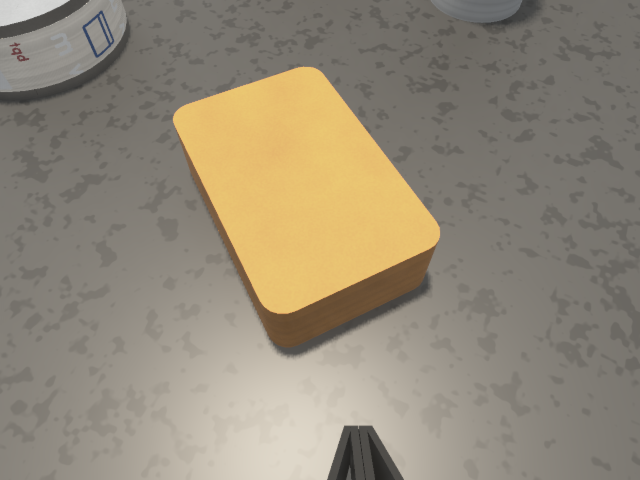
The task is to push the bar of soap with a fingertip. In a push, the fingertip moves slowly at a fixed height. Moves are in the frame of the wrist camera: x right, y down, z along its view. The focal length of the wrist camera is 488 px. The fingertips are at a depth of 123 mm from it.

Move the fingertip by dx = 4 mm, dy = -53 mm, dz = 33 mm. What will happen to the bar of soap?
It slides, and turns counterclockwise by about 10° (seen from above).

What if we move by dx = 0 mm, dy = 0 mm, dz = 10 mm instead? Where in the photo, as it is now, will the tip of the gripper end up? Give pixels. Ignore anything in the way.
[355, 427]
